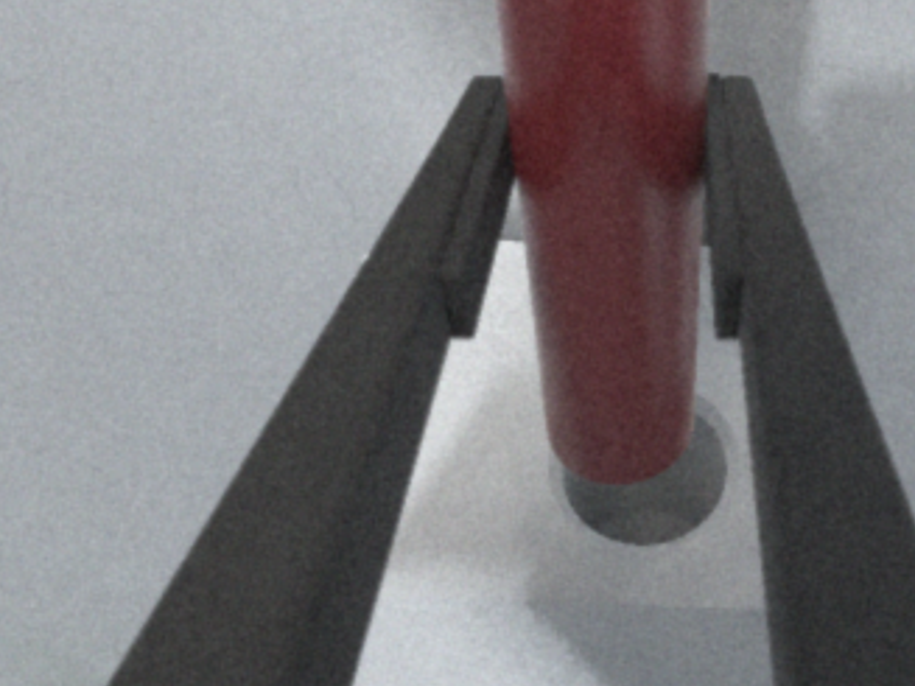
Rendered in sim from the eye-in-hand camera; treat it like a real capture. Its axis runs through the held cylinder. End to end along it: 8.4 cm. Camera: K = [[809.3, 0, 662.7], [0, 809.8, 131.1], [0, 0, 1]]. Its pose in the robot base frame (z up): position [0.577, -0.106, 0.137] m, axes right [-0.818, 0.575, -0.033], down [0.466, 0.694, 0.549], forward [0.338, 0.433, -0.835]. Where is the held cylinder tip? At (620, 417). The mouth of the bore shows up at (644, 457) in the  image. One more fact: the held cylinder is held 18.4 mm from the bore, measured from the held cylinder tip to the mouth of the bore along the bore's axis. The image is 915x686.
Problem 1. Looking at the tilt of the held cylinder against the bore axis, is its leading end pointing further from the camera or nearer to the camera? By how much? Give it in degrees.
0.0 degrees

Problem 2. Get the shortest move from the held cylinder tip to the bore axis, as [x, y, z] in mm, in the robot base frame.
[-2.3, 1.7, -6.5]

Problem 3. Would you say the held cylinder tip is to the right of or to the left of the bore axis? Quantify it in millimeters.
left, 3.4 mm

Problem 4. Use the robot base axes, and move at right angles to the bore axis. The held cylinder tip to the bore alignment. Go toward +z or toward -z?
-z

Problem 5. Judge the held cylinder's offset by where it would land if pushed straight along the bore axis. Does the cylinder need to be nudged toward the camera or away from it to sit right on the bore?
Away from it

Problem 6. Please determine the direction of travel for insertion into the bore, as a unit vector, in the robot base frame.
[0.58, 0.82, 0.00]
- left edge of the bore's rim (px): (560, 461)
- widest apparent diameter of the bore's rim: 167 px
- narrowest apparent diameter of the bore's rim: 147 px
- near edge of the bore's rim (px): (647, 537)
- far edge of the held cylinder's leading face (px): (619, 359)
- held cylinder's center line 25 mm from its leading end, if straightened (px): (615, 288)
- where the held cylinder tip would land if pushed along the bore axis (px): (623, 494)
